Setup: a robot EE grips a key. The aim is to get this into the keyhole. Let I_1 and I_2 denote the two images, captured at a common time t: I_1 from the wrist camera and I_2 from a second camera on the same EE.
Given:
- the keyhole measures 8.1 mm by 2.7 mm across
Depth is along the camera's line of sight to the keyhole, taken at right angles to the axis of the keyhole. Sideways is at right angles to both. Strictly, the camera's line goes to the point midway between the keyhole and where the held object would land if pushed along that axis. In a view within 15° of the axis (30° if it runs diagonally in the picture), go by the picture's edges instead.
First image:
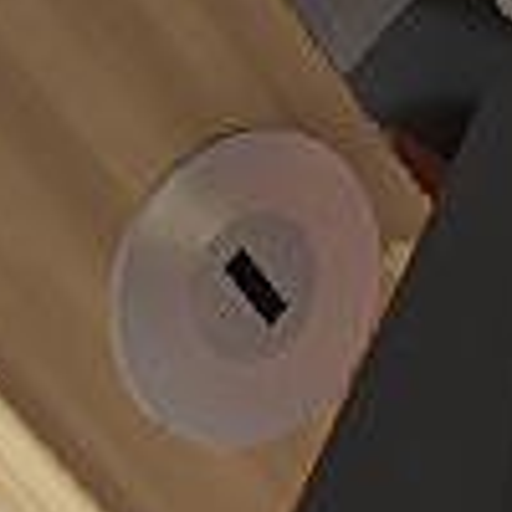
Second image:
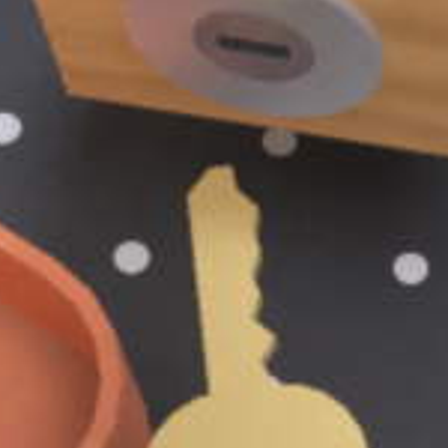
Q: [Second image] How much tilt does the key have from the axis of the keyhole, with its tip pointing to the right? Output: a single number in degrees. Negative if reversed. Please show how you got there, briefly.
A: Tip at (221, 172)
30 mm back along its center line: (251, 417)
If it were straight, that would be at (167, 417)
The difference has a component of 81.2 px to the right
At about 9.49 px/mm, that's 81.2 / 9.49 = 8.6 mm
Its tail end leans asin(8.6 / 30) = 17° that way, so its tip points to the left
Answer: -17
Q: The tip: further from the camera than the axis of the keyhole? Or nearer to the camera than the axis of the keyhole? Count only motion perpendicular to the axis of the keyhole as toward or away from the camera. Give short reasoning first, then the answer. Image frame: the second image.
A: The second image: tip at (221, 172), keyhole at (253, 47)
The first image: tip at (397, 260), keyhole at (255, 287)
Let g be the gap along the axis, d the offset away from the second image's camera, and s the offset to the right in the second image
s ≈ -0.5 mm
In the second image it looks 14.4 mm out along the axis: 0.85 g + 0.52 d = 14.4
In the first image it looks -5.4 mm across the axis (down is positive): -0.76 d - 0.66 s = -5.4
Solving: g = 12.3 mm, d = 7.5 mm
Answer: Further
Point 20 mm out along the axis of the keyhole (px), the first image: (389, 322)
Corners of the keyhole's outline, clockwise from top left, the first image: (241, 246), (288, 305), (269, 327), (222, 268)
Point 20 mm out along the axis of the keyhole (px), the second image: (219, 204)
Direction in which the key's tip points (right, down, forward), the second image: [-0.17, -0.94, 0.30]
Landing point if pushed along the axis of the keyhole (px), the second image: (242, 79)
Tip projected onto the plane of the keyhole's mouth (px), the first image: (316, 242)
